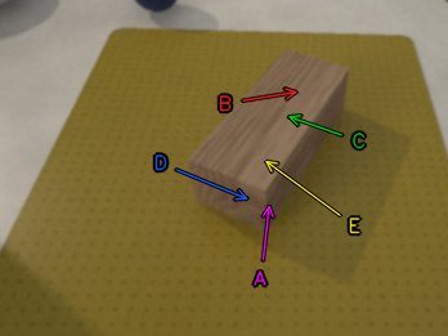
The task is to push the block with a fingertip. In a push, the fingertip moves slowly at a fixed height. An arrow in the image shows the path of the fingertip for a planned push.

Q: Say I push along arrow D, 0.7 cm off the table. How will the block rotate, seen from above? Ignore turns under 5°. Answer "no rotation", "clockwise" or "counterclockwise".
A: counterclockwise
